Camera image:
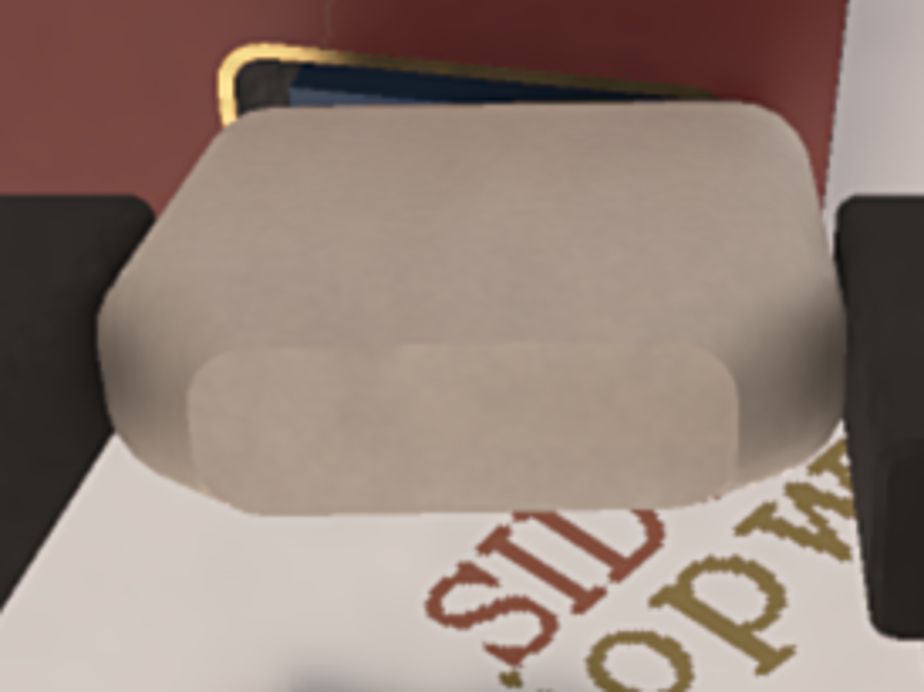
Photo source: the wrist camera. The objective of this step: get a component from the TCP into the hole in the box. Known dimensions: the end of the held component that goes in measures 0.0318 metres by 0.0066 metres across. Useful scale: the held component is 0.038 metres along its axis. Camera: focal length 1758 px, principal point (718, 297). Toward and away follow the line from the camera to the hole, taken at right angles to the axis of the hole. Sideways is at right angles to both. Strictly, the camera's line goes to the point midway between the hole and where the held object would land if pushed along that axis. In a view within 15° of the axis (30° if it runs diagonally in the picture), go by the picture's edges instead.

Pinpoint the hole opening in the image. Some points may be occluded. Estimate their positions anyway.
(477, 125)
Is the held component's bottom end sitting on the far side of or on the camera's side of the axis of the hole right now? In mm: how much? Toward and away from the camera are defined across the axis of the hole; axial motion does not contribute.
Camera's side, 1.2 mm
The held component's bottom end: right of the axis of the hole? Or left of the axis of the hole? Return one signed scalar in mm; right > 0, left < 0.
3.2
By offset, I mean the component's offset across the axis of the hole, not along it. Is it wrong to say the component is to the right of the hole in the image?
No
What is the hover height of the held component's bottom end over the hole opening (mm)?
3.1 mm
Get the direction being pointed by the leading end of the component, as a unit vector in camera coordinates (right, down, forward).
[-0.04, -0.41, 0.91]
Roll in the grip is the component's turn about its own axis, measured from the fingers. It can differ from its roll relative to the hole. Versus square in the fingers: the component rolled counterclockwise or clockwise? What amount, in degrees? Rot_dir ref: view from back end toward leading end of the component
0°
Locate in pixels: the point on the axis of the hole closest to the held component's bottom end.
(468, 150)
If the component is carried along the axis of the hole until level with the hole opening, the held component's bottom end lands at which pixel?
(529, 127)
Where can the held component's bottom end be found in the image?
(521, 152)
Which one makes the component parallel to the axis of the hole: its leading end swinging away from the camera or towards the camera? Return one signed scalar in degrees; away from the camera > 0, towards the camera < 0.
-13
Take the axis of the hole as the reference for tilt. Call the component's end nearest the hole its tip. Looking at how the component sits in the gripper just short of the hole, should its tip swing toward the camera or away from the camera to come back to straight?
Its tip should swing 13° toward the camera.
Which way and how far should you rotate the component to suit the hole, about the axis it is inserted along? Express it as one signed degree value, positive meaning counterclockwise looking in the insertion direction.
-4°
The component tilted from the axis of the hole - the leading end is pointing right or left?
Left
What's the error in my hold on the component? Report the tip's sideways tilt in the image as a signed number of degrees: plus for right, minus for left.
-2°
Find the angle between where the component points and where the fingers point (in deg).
2°
